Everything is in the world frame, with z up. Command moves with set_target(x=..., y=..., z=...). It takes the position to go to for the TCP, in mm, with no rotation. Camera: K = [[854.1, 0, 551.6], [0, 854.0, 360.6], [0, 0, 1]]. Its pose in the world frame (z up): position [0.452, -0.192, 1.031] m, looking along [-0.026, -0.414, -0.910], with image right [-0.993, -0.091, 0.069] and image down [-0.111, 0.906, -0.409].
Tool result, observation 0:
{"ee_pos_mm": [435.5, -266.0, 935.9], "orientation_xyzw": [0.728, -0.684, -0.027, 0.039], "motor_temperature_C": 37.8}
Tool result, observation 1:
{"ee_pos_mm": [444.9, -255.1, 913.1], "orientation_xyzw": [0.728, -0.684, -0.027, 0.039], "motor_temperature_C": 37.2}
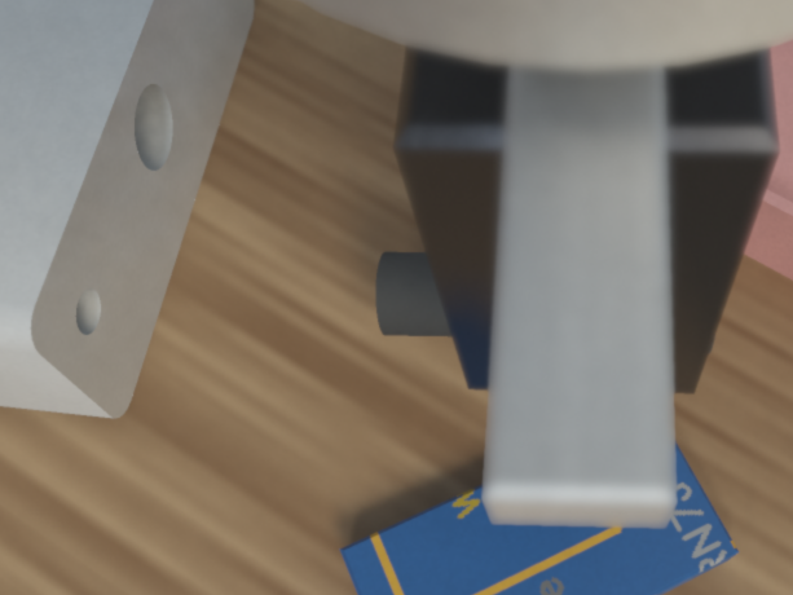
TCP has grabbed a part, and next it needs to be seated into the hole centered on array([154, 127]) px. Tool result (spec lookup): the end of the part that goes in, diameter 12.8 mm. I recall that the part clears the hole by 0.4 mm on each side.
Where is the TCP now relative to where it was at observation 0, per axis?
[9.4, 10.9, -22.8]
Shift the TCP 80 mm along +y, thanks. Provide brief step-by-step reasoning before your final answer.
Now at [444.9, -255.1, 913.1]
Move by [0.0, 80.0, 0.0]
x: 444.9 + 0.0 = 444.9
y: -255.1 + 80.0 = -175.1
z: 913.1 + 0.0 = 913.1
=> set_target(x=444.9, y=-175.1, z=913.1)
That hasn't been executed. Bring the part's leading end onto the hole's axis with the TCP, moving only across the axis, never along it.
set_target(x=444.9, y=-279.0, z=915.5)
